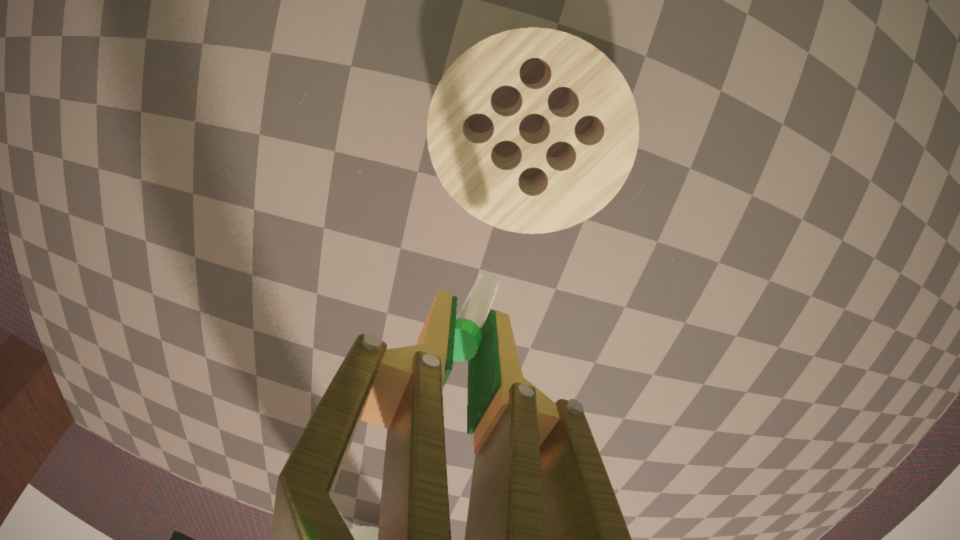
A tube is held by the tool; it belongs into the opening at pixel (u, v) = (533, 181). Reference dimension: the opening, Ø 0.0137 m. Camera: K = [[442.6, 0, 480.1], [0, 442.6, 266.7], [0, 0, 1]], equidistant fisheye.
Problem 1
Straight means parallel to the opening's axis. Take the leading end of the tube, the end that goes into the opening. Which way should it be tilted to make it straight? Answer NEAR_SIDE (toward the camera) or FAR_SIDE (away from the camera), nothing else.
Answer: NEAR_SIDE
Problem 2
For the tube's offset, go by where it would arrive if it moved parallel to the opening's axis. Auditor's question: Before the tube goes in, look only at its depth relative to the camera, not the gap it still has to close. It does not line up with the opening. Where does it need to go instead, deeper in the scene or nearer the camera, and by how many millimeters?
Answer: Nearer the camera, 37 mm
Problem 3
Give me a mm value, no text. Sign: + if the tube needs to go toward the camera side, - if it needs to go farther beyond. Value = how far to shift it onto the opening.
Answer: 37
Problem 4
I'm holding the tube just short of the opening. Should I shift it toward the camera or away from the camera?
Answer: I should shift it toward the camera.
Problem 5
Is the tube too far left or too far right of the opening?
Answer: left
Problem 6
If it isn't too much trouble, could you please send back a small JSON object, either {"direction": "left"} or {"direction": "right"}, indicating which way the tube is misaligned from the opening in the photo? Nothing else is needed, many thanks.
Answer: {"direction": "left"}
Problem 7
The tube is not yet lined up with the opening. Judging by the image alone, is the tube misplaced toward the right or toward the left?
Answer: Toward the left
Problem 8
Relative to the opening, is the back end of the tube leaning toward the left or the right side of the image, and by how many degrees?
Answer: Toward the left side, 8 degrees
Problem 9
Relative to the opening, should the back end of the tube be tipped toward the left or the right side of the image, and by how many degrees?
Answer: Toward the right side, 8 degrees
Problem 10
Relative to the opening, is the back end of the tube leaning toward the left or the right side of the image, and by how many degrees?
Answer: Toward the left side, 8 degrees
